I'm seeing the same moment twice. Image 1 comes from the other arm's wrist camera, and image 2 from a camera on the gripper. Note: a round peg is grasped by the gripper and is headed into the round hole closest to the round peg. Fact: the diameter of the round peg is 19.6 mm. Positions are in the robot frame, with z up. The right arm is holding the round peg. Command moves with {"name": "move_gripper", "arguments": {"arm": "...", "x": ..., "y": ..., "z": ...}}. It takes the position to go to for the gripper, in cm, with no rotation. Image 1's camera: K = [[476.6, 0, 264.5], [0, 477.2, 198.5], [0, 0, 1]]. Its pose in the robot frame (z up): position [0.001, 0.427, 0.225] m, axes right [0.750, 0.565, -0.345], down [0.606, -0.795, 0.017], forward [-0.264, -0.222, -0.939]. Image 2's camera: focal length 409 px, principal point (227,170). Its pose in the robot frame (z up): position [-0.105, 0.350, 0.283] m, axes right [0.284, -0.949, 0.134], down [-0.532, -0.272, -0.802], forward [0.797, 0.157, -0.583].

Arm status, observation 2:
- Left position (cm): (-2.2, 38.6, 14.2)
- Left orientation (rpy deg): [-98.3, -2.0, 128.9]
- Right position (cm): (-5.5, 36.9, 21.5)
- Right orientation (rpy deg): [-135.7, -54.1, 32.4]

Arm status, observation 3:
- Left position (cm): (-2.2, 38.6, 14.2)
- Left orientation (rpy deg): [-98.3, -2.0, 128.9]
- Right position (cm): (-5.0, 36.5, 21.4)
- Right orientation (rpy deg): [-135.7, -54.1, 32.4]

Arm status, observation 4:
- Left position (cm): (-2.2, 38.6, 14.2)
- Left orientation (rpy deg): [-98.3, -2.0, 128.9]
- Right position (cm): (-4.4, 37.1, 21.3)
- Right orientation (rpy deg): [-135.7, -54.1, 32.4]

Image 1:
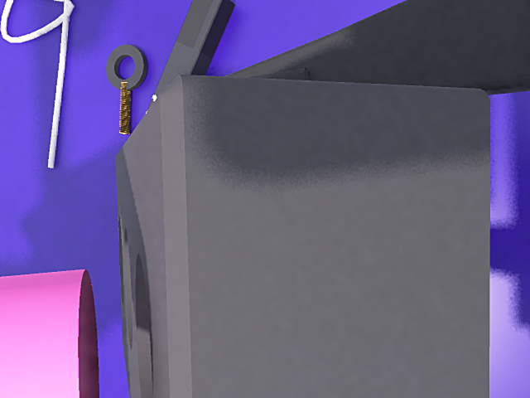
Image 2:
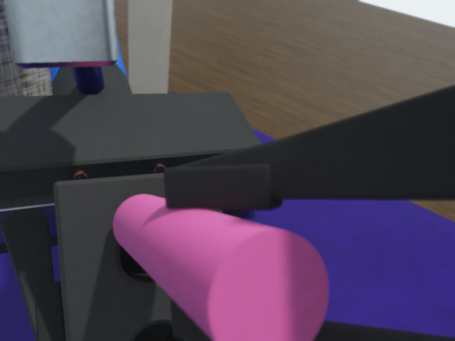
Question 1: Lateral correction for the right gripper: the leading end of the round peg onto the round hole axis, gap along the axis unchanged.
{"name": "move_gripper", "arguments": {"arm": "right", "x": -4.8, "y": 36.5, "z": 20.4}}
